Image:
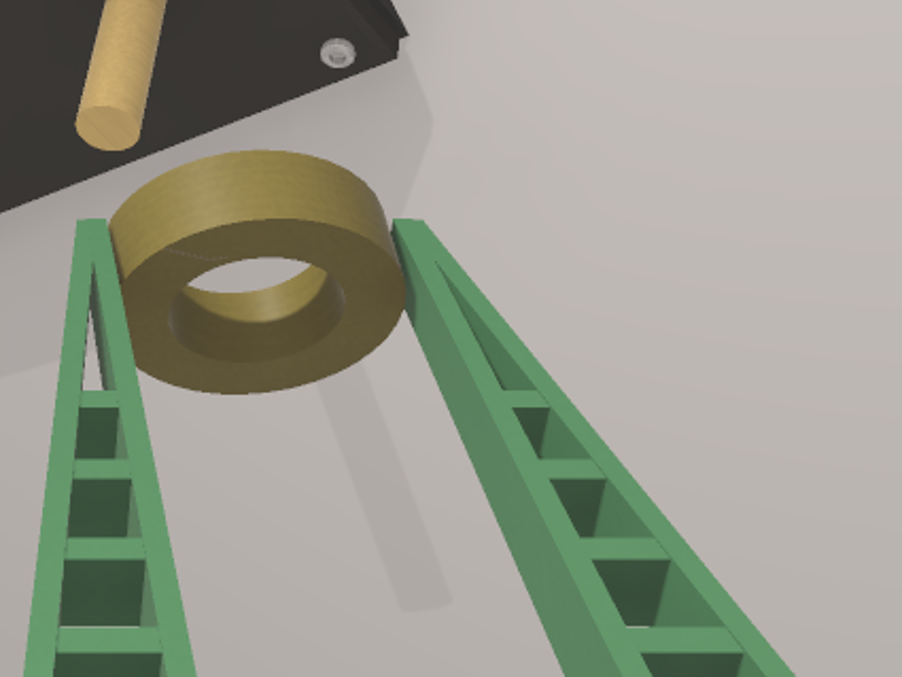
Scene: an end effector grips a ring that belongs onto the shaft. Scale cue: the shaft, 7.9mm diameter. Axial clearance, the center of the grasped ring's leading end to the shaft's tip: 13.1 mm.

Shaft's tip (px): (107, 128)
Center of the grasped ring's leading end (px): (241, 242)
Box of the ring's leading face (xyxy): [101, 148, 383, 324]
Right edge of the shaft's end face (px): (139, 134)
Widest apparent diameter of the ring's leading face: 285 px
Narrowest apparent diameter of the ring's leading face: 173 px
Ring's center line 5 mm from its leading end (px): (249, 278)
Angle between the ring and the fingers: 14.8°
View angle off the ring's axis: 52.7°
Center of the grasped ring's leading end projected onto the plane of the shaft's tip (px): (252, 156)
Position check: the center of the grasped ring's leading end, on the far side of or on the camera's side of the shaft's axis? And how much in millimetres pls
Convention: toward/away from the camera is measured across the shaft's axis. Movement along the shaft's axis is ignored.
0.2 mm to the far side
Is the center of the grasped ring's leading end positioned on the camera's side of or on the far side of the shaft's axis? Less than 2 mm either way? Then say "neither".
neither
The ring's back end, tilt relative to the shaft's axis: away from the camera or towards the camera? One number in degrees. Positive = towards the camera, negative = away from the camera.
0.4
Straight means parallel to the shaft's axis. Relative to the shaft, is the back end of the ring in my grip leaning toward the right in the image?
Yes
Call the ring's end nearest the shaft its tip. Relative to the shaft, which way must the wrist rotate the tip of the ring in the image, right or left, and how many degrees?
Right, 14.7 degrees
